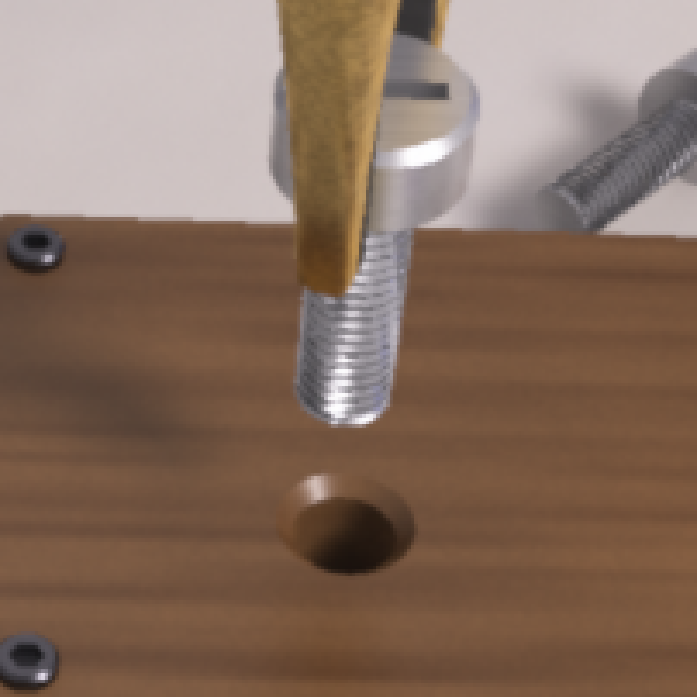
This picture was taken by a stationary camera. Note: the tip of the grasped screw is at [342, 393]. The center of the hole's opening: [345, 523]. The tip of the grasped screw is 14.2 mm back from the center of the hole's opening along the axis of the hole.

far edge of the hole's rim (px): [350, 486]
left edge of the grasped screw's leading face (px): [295, 388]
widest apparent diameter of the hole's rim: 106 px
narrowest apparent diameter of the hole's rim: 76 px
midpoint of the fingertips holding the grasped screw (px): [366, 190]
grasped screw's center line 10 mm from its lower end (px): [352, 304]
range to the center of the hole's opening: 24.8 cm
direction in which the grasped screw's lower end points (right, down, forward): [-0.07, 0.63, 0.77]
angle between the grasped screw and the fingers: 1°
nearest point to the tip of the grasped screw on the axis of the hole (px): [361, 403]
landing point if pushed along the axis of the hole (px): [326, 514]
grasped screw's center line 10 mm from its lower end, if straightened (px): [353, 302]

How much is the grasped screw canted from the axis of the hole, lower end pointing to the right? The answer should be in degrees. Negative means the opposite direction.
0

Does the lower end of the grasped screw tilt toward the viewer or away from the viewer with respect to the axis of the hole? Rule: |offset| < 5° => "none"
none

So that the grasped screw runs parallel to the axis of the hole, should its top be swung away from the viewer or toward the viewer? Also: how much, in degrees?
1° away

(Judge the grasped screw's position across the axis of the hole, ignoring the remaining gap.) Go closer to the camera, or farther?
Closer.

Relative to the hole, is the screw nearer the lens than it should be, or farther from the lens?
Farther
